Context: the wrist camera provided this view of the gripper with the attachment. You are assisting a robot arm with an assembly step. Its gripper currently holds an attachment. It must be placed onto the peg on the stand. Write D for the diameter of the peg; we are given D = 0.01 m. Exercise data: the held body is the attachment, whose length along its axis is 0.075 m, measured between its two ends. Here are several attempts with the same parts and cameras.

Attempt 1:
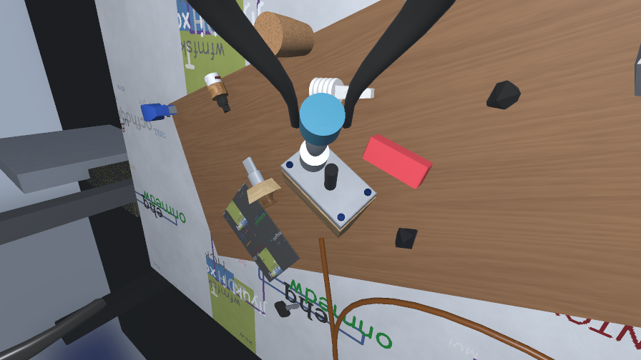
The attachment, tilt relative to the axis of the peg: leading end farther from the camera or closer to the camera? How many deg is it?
10° farther
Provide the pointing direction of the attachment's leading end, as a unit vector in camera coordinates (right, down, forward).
[-0.09, 0.20, 0.98]

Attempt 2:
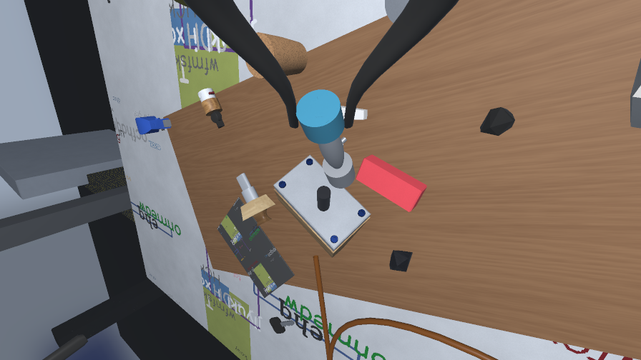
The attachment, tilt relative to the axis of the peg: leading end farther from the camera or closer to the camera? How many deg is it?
1° closer
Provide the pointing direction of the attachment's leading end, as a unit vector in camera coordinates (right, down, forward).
[0.20, 0.39, 0.90]

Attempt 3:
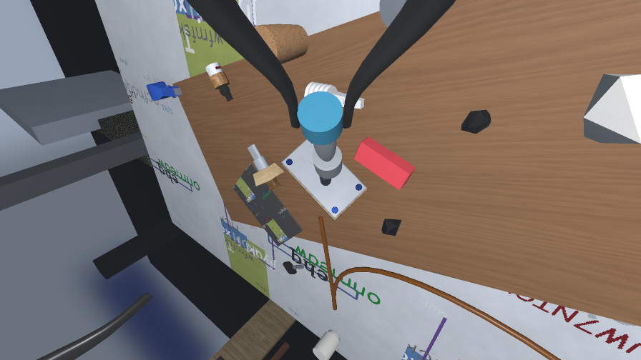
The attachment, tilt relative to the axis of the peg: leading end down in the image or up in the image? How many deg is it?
7° down
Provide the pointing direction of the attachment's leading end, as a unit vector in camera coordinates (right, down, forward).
[0.07, 0.28, 0.96]

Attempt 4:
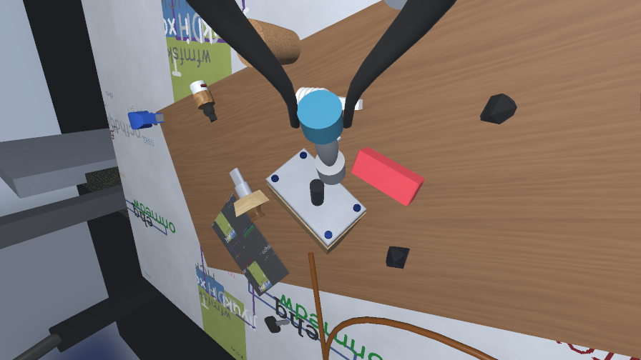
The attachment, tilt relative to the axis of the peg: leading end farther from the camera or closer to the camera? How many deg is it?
1° farther
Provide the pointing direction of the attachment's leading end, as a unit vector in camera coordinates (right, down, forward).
[0.10, 0.35, 0.93]

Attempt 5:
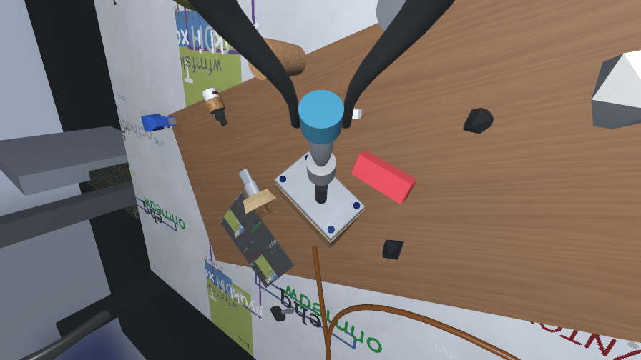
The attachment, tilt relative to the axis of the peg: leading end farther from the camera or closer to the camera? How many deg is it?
0°
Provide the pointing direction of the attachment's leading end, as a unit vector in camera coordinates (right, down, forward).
[-0.01, 0.36, 0.93]

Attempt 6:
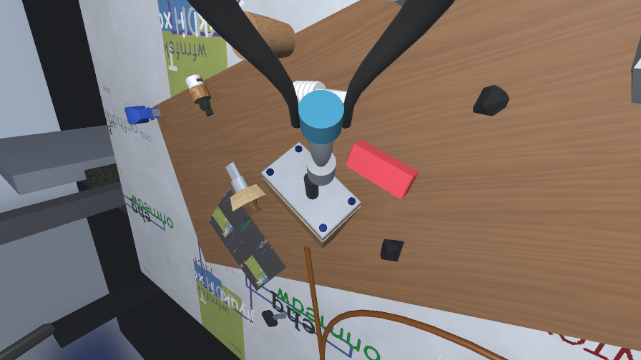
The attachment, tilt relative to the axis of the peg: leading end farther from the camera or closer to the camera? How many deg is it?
0°
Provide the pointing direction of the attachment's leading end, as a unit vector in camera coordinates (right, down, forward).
[-0.01, 0.36, 0.93]

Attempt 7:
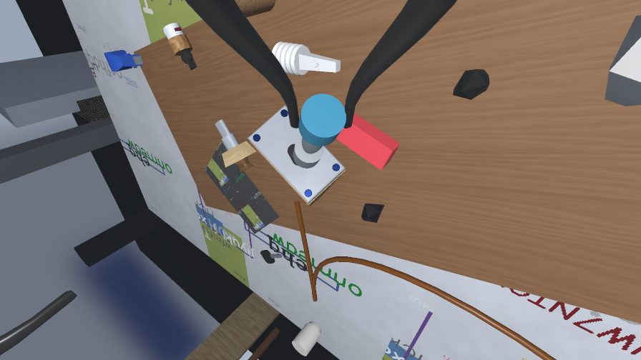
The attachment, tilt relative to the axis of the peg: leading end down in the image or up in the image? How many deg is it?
2° down
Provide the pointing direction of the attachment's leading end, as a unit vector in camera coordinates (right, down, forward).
[-0.16, 0.15, 0.98]

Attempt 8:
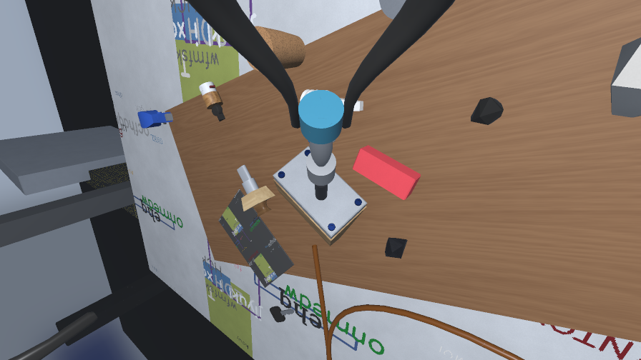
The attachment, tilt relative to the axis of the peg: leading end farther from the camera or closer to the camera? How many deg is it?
0°
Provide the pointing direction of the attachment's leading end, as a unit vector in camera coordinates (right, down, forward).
[-0.01, 0.36, 0.93]
